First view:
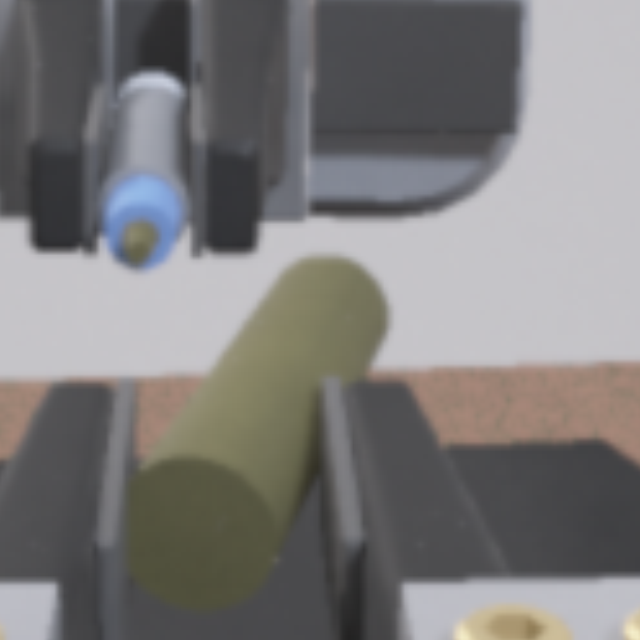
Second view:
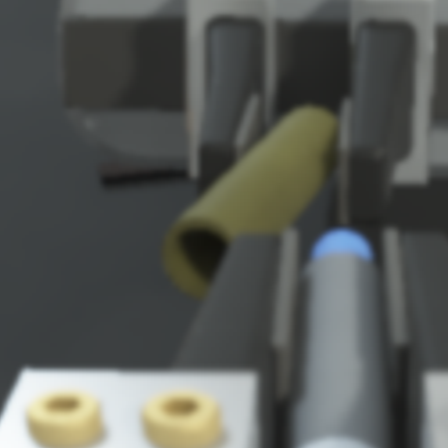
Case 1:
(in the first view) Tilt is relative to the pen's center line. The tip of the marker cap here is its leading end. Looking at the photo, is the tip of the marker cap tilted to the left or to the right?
To the right.
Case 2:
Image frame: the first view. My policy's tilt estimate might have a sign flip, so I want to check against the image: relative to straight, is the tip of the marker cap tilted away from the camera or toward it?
The tip is tilted away from the camera.
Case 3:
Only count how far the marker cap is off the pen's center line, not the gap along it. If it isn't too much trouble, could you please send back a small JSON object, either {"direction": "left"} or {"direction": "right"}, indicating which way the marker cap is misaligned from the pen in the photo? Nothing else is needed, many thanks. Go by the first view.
{"direction": "right"}
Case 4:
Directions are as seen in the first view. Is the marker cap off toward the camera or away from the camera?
away from the camera
